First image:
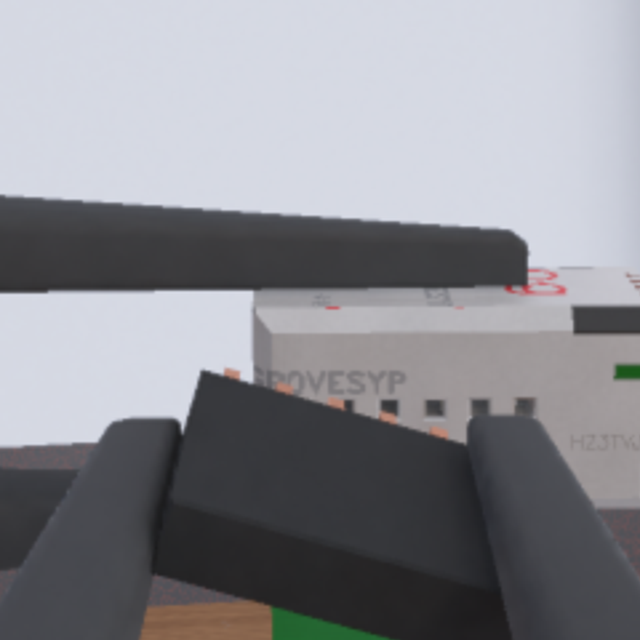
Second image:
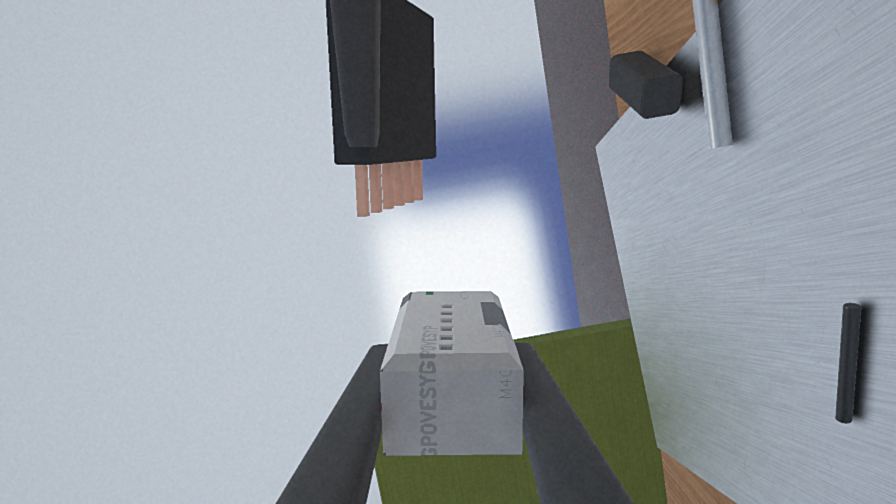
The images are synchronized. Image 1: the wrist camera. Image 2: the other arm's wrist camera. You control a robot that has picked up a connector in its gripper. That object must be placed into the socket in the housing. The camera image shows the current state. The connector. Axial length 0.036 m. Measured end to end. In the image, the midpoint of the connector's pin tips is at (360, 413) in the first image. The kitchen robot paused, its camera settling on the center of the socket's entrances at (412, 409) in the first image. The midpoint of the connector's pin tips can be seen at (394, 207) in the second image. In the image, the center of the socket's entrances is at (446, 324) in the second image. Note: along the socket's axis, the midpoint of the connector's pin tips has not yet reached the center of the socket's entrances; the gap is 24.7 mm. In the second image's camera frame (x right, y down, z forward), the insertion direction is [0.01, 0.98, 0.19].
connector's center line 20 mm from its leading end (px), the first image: (366, 502)
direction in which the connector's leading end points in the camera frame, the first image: [0.00, -0.22, 0.98]
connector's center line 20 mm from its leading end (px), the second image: (390, 93)
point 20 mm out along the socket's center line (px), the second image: (445, 226)
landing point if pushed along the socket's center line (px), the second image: (398, 336)
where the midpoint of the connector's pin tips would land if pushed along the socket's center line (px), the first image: (353, 331)
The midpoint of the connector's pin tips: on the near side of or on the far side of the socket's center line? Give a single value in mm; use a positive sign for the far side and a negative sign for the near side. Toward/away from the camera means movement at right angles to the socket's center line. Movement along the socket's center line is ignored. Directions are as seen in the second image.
-6.1
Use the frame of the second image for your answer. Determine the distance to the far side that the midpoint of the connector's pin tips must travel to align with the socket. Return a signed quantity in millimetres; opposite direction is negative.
+6.1
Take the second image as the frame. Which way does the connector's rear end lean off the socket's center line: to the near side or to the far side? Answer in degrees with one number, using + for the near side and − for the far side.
0
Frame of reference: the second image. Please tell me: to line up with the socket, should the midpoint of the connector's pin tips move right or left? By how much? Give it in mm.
9.6 mm right
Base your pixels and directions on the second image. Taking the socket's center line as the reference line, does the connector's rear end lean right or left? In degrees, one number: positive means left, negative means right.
0
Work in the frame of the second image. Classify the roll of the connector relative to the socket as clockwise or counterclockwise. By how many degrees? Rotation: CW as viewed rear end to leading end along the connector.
17 degrees clockwise
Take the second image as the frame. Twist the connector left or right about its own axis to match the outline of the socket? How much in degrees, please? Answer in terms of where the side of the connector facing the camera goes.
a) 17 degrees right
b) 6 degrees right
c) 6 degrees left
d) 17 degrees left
a
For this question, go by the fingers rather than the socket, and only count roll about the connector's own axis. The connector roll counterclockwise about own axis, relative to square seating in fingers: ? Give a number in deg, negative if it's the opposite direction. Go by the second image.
-17
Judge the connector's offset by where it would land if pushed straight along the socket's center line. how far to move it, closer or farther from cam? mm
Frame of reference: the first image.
farther, 10.0 mm
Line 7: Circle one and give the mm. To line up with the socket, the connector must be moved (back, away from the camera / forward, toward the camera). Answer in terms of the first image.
Back, away from the camera, 10.0 mm
